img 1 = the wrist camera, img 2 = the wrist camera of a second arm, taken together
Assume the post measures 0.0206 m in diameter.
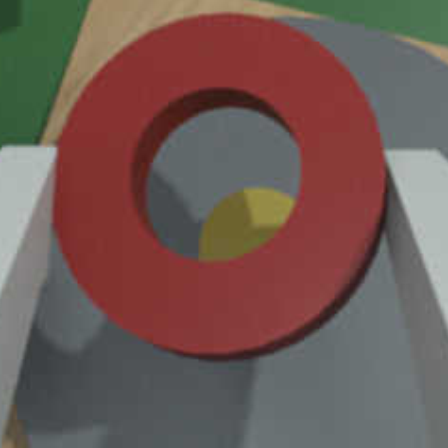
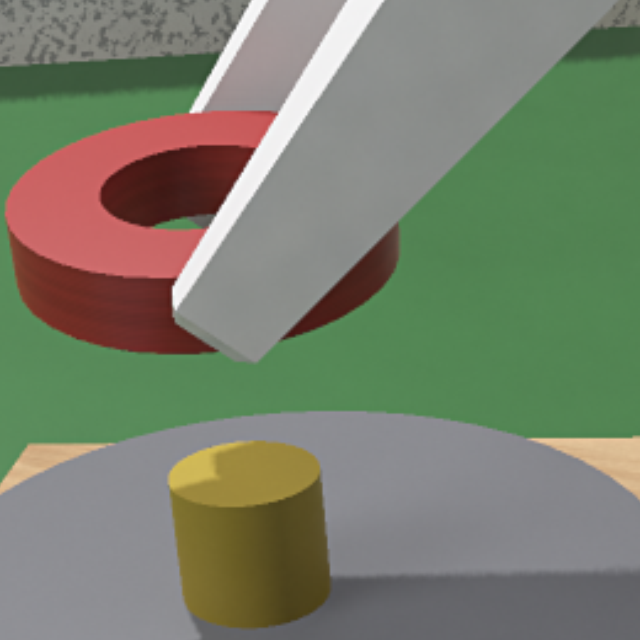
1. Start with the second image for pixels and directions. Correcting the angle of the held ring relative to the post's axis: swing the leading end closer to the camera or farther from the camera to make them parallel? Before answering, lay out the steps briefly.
If it were straight, the held ring would be seen about 73° from end-on
It's seen about 63° from end-on
Its tail end leans 73 - 63 = 10° closer to the camera, so its leading end points farther from the camera
Answer: closer
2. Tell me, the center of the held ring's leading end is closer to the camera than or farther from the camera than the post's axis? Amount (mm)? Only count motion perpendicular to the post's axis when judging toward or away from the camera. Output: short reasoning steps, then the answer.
Leading end at (205, 257), post at (243, 472)
Gap along the axis ≈ 32.6 mm
Pushed straight on, it lands at (231, 492)
Its miss has a component of 18.9 px closer to the camera
Scale that way ≈ 3.22 px/mm
Offset = 18.9 / 3.22 = 5.9 mm
Answer: closer, 5.9 mm
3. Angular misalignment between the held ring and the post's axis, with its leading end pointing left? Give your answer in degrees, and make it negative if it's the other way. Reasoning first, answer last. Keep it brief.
Leading end at (205, 257)
10 mm back along its center line: (198, 184)
If it were straight, that would be at (196, 179)
The difference has a component of 1.1 px right
At about 8.19 px/mm, that's 1.1 / 8.19 = 0.1 mm
Its tail end leans asin(0.1 / 10) = 1° that way, so its leading end points left
Answer: +1
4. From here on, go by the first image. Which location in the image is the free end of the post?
(258, 247)
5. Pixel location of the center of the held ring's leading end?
(226, 188)
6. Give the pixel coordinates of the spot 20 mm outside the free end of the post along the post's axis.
(262, 221)
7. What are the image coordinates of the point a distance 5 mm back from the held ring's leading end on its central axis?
(220, 179)
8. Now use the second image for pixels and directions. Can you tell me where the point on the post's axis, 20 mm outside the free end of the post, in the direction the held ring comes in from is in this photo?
(228, 334)
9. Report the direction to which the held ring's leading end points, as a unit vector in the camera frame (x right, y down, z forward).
[0.13, 0.87, 0.47]
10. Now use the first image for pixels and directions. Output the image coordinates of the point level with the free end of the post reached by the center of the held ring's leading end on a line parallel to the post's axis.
(225, 235)
